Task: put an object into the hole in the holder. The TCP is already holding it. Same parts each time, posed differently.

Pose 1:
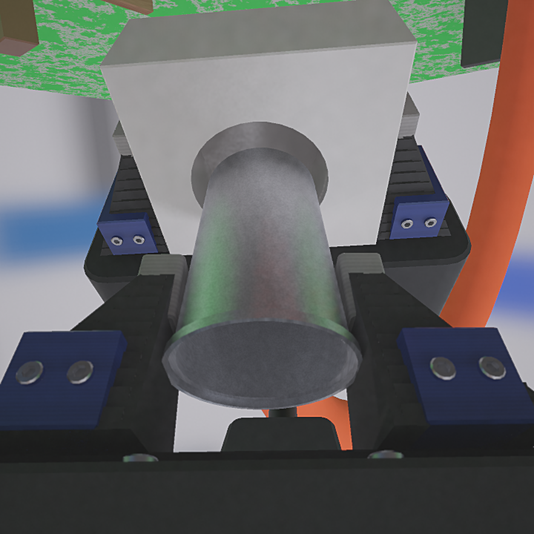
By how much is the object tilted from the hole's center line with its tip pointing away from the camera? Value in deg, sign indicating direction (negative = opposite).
0
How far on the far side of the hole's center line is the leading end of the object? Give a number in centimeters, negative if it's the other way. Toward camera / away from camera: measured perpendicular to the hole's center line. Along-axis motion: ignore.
+0.32

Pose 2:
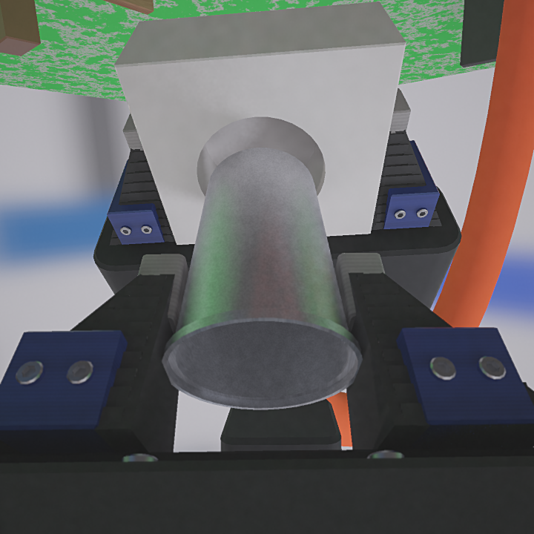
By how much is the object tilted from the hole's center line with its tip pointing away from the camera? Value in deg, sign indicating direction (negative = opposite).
0
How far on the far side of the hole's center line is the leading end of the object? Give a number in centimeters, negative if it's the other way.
0.00

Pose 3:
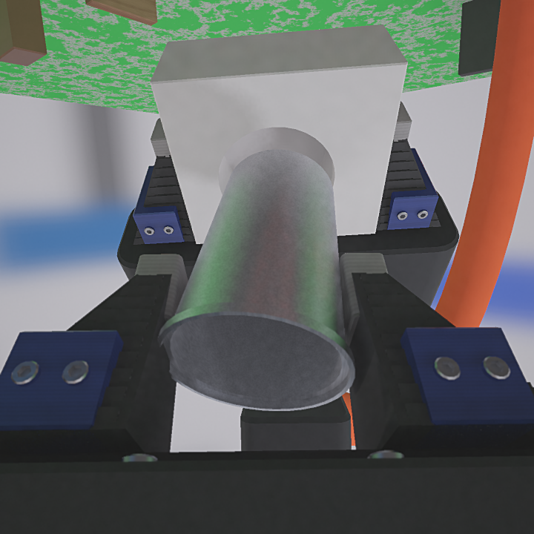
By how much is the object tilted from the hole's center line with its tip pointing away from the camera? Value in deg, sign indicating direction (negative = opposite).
+1
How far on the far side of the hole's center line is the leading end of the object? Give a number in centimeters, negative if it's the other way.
-0.75

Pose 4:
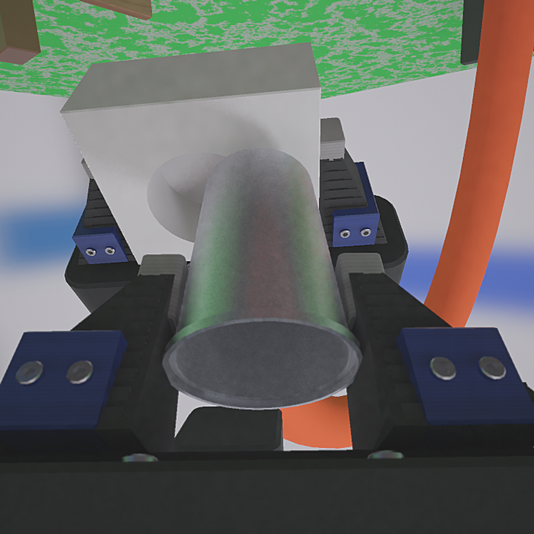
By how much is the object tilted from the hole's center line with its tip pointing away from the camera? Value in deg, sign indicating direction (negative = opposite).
0
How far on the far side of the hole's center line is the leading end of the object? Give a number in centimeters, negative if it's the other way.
-1.44

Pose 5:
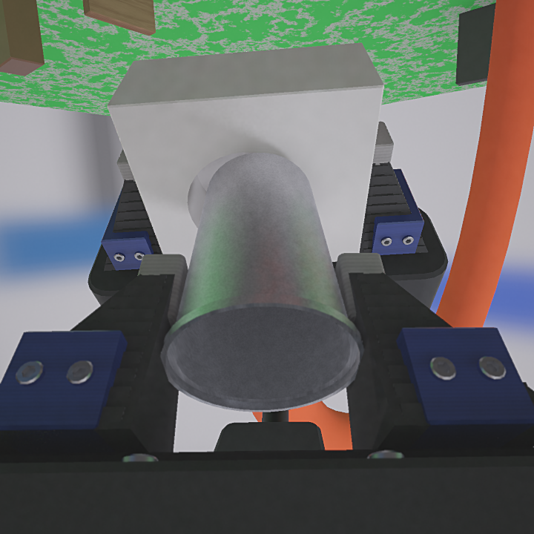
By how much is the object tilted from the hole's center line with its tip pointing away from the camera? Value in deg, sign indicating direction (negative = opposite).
+2
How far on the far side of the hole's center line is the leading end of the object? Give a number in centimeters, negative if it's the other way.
-0.67
